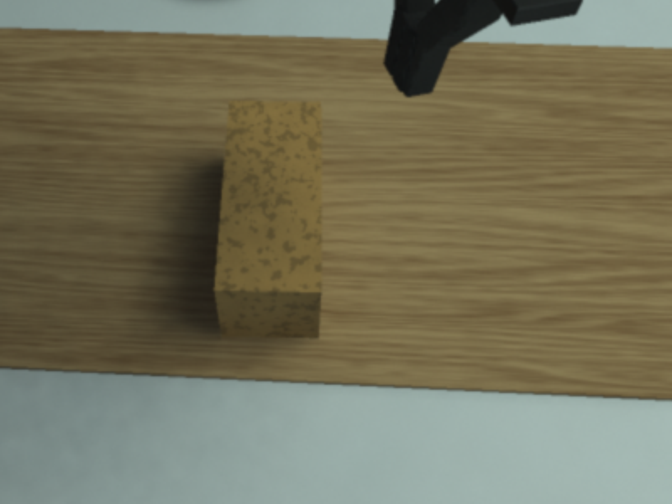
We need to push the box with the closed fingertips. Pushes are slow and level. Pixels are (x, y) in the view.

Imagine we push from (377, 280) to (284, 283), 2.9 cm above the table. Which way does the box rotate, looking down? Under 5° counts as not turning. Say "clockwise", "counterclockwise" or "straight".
clockwise
